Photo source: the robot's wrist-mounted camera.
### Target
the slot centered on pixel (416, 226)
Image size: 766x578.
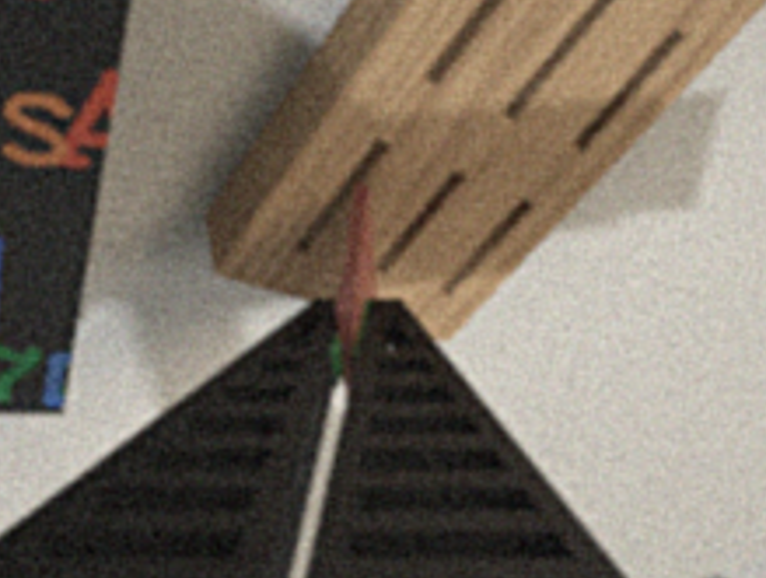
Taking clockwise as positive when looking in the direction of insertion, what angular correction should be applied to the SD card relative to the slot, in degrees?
36°
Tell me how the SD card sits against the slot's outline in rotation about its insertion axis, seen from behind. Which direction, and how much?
Counterclockwise, 36 degrees
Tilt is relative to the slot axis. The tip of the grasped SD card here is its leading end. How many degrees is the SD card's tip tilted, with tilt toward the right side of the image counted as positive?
12°
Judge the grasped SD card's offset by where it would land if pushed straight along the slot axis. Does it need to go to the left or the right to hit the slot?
right
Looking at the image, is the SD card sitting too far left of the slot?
Yes
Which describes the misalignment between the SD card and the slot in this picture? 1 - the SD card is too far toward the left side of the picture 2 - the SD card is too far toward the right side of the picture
1
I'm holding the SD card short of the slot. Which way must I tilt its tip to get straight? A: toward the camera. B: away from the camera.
A
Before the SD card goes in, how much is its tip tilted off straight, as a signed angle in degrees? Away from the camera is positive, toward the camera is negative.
+13°
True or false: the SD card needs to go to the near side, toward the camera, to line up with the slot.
False
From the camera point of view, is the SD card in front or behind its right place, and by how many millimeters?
In front, 1.3 mm
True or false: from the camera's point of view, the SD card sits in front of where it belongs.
True
